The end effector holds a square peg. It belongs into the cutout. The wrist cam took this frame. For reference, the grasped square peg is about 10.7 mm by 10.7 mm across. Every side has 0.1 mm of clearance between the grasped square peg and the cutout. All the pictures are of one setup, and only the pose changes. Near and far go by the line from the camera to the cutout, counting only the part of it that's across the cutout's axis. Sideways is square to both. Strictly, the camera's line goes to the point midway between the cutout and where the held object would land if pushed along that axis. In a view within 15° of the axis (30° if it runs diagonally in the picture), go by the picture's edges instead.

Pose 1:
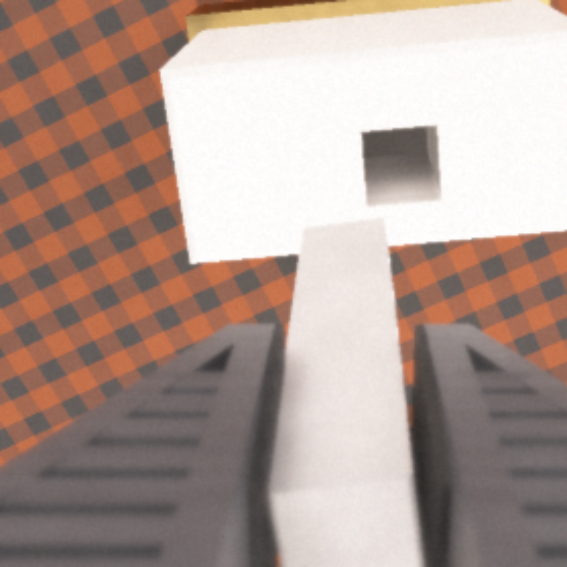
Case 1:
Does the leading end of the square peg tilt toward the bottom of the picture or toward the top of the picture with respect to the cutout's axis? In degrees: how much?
0°
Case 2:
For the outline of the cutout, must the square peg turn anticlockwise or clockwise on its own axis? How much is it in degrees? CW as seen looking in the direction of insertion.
2° clockwise
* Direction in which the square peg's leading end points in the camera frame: [0.00, -0.41, 0.91]
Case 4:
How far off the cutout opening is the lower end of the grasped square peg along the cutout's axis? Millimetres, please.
Hard to tell when looking along the axis: about 7 to 24 mm. A side view would settle it.

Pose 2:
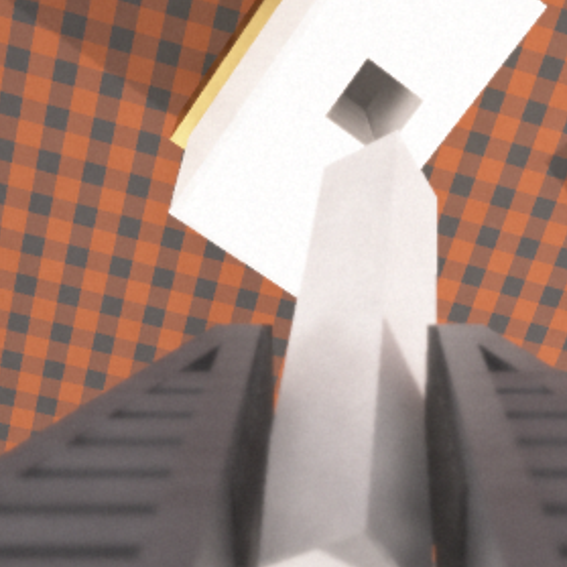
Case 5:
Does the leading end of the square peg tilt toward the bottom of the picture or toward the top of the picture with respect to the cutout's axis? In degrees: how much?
11° up
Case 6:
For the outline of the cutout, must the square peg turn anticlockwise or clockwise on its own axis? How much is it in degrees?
23° anticlockwise
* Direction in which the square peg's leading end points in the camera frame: [0.07, -0.61, 0.79]
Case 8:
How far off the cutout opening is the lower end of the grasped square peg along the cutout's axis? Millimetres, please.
Hard to tell when looking along the axis: about 21 to 40 mm. A side view would settle it.

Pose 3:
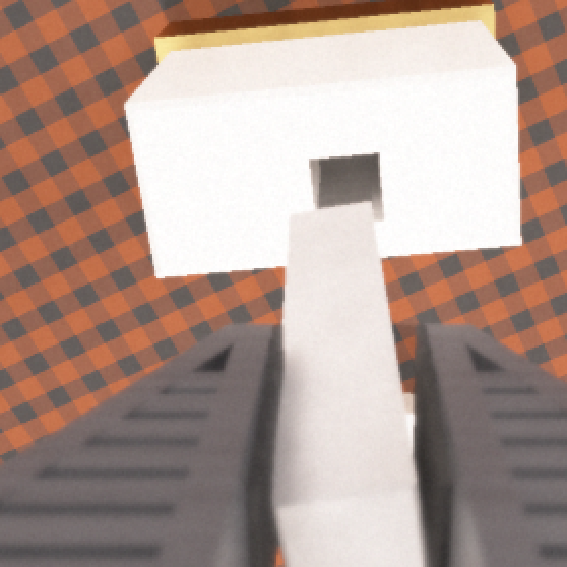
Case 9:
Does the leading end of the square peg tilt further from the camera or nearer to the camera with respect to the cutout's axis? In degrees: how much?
1° nearer
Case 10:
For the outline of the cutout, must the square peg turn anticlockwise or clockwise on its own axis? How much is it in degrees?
3° clockwise
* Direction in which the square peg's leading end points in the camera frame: [-0.03, -0.45, 0.89]
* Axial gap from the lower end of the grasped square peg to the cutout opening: 29 mm

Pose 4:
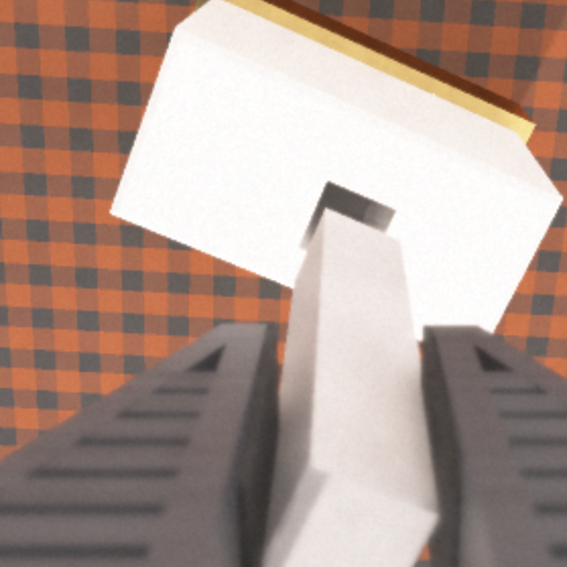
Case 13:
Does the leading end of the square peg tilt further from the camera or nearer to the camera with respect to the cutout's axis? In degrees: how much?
0°
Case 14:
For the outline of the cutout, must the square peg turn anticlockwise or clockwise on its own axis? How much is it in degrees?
0°
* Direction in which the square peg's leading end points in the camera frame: [0.00, -0.41, 0.91]
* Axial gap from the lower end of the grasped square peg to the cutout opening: 15 mm

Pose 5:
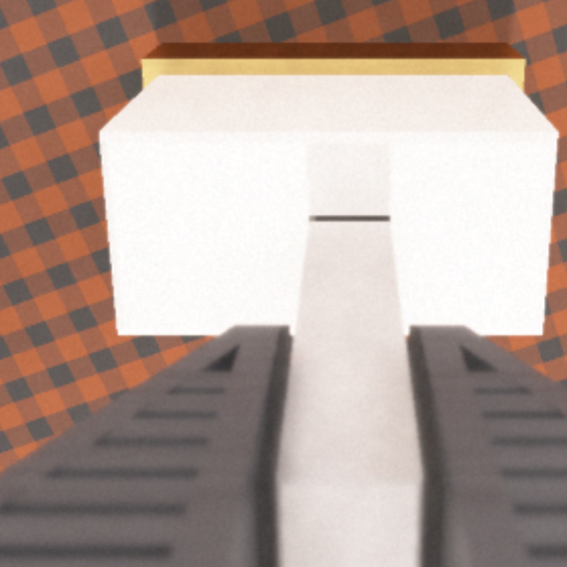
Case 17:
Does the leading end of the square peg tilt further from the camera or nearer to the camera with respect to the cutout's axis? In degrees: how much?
0°
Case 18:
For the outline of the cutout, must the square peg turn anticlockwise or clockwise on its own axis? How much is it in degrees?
0°
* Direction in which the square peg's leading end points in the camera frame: [0.00, -0.41, 0.91]
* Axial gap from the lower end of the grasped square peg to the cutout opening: 2 mm

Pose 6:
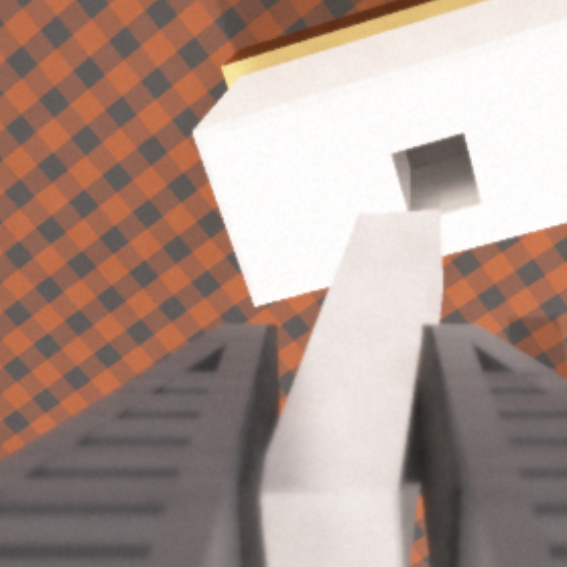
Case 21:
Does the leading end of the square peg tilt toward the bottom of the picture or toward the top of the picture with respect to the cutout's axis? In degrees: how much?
1° up
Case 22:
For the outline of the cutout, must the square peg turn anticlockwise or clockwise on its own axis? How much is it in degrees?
13° anticlockwise
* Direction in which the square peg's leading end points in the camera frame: [0.12, -0.44, 0.89]
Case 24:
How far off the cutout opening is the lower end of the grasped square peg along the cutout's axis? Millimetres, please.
Hard to tell when looking along the axis: about 9 to 27 mm. A side view would settle it.

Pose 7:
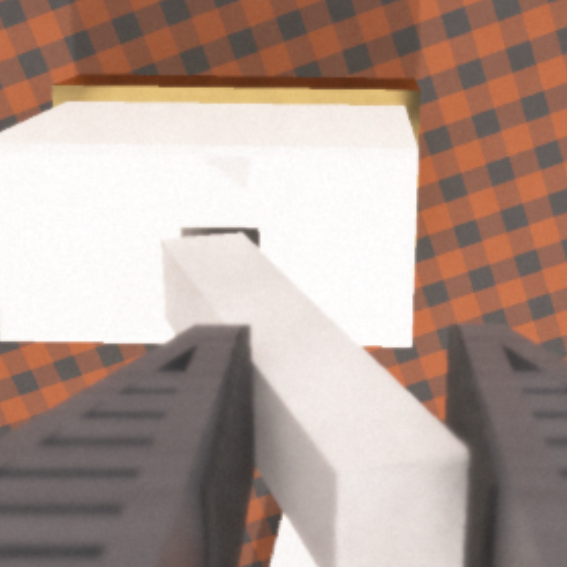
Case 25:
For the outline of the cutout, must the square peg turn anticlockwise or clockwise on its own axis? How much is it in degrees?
0°
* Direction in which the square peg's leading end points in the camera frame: [-0.34, -0.36, 0.87]
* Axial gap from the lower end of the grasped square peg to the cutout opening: 9 mm

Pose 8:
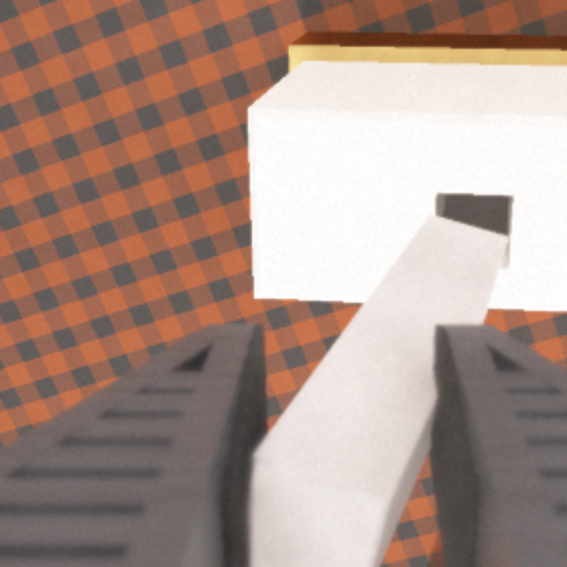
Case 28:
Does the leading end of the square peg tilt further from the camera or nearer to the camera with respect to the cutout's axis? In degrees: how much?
0°
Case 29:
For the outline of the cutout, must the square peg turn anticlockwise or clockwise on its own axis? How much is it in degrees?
12° anticlockwise
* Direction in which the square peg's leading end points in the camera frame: [0.25, -0.40, 0.88]
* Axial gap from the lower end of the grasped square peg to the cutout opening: 14 mm
